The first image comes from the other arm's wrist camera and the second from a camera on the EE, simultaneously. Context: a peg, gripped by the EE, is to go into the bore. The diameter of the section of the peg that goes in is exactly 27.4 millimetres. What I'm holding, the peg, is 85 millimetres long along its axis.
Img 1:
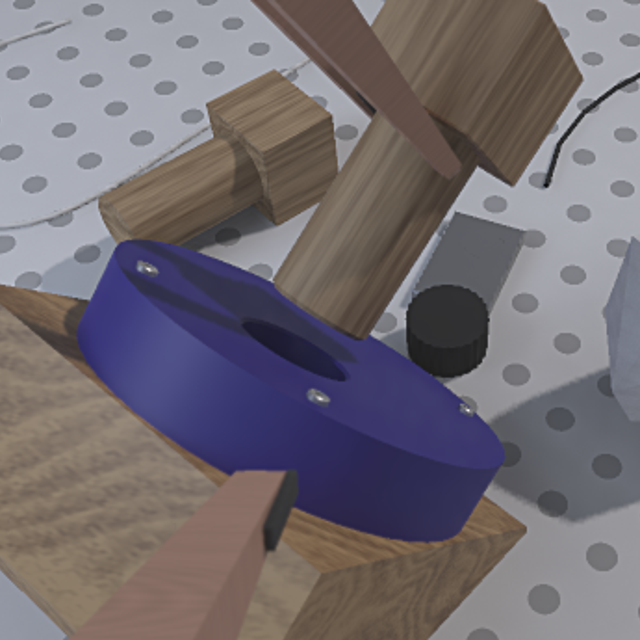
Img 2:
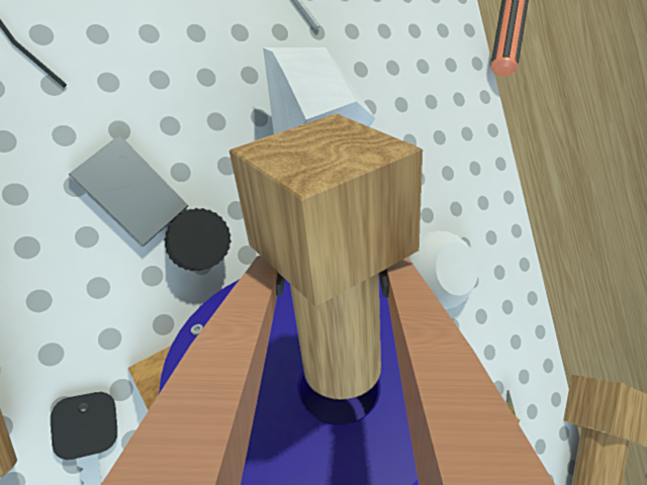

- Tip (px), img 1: [317, 313]
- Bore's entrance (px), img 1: [296, 349]
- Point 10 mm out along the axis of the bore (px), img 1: [314, 314]
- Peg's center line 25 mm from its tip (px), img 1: [371, 228]
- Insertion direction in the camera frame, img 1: [-0.50, 0.83, 0.23]
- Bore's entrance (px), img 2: [338, 385]
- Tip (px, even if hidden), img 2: [342, 369]
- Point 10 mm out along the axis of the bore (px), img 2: [338, 370]
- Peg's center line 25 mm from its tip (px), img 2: [337, 318]
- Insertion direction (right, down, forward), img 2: [0.03, 0.76, 0.65]
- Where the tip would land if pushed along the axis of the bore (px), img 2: [342, 386]
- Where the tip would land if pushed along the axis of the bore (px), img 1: [297, 350]

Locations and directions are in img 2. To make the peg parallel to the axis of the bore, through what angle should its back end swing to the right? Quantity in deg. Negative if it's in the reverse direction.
3

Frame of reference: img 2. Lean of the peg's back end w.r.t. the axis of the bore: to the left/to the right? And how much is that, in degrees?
Left, 3°

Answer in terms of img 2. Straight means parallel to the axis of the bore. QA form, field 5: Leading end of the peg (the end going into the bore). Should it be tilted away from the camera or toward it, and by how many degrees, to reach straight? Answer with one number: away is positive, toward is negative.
5°

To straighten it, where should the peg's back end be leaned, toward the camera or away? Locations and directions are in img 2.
It should be leaned toward the camera.
